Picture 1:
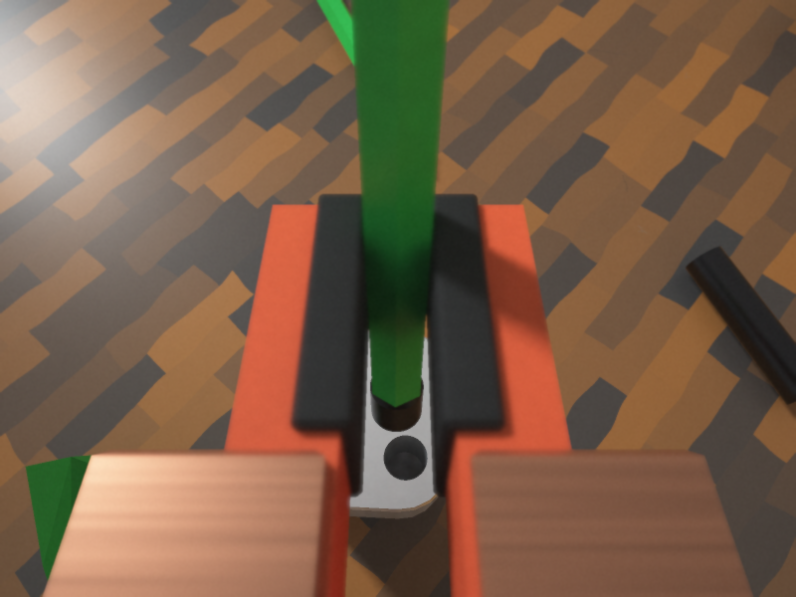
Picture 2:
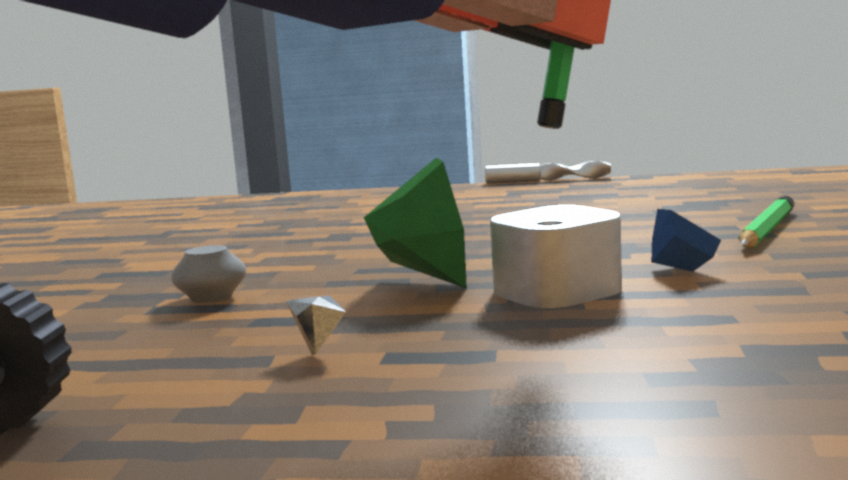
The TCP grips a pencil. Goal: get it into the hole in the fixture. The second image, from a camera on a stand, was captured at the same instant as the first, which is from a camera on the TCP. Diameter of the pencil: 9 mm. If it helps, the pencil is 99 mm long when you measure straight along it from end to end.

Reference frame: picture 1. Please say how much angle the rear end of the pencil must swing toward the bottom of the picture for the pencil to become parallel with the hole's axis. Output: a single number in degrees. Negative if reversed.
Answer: 15
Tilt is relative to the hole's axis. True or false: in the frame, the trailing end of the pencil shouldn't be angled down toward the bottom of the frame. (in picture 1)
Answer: False
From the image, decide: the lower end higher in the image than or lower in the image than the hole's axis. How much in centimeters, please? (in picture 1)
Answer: Higher, 0.3 cm
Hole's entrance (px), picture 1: (405, 457)
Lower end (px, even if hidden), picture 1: (396, 411)
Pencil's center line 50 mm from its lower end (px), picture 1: (398, 198)
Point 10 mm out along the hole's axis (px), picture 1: (406, 450)
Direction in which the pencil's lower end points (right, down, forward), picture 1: [-0.01, 0.63, 0.78]
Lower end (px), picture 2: (548, 127)
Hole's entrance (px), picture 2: (549, 223)
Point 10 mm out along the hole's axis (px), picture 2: (548, 195)
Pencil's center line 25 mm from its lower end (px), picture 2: (560, 57)
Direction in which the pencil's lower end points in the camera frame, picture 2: [-0.16, 0.99, 0.06]
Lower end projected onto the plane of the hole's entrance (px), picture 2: (552, 221)
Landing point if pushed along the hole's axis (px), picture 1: (396, 443)
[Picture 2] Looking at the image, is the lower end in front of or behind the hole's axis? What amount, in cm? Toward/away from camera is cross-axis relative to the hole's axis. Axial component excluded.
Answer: Behind, 0.4 cm
